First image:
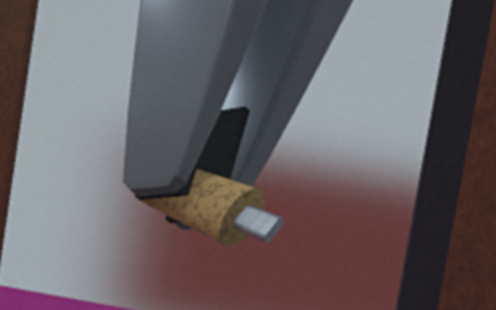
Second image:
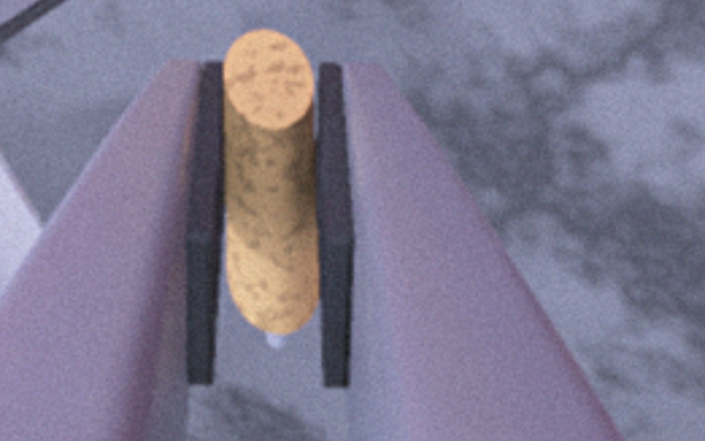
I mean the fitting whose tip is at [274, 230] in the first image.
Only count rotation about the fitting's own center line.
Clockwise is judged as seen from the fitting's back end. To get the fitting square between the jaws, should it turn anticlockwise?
No
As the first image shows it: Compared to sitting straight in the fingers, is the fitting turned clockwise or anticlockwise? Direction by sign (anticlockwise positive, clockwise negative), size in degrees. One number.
-10.7
